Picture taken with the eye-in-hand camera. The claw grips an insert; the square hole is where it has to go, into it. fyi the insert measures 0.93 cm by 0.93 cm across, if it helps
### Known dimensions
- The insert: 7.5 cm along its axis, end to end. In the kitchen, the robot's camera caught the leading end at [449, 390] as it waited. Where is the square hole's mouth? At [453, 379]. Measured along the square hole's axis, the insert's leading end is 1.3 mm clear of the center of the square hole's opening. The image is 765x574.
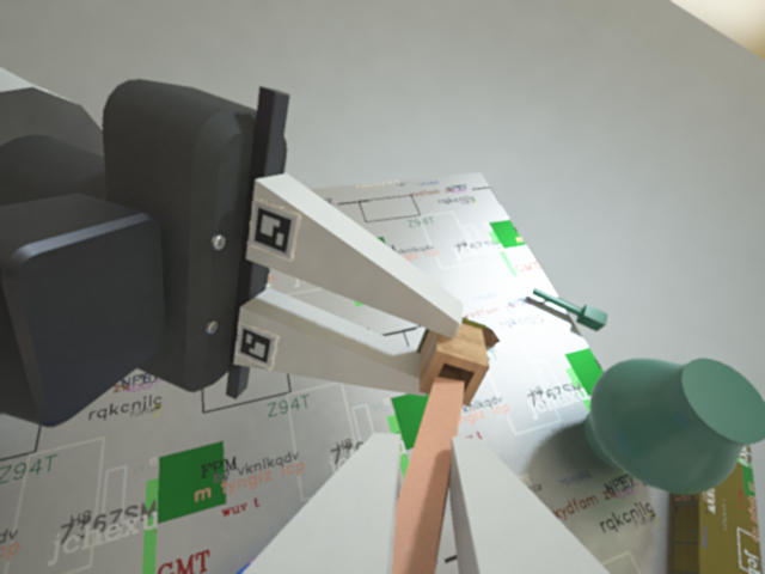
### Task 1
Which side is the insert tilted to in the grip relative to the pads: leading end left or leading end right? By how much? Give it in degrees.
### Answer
12° right

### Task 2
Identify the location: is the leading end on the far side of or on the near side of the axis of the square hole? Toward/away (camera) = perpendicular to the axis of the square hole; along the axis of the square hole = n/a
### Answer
Far side

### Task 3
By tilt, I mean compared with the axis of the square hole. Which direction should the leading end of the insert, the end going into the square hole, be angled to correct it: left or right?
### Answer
left

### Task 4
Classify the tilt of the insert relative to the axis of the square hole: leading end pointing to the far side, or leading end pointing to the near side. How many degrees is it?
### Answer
7° to the far side

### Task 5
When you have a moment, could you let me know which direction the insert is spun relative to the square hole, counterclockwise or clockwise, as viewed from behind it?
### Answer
Counterclockwise

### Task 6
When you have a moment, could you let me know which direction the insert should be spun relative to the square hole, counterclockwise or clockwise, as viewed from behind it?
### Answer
Clockwise

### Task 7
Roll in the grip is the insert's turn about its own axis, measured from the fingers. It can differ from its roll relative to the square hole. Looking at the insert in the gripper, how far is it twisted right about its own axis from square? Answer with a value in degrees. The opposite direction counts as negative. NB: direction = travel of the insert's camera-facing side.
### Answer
0

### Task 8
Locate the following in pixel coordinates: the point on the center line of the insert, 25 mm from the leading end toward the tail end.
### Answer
[436, 444]

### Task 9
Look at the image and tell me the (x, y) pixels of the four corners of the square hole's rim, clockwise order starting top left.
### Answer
[443, 362], [475, 372], [462, 396], [432, 386]

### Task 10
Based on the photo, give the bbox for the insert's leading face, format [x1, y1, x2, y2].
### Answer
[435, 377, 462, 403]

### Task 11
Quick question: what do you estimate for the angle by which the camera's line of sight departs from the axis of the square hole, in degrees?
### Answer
39

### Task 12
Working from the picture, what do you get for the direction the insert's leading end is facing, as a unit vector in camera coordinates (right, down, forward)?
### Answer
[0.28, -0.34, 0.90]

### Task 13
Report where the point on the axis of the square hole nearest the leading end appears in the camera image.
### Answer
[453, 382]

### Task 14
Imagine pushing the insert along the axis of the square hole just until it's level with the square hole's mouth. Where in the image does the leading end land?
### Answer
[448, 387]

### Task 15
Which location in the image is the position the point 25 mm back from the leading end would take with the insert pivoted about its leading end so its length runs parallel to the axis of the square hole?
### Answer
[453, 453]
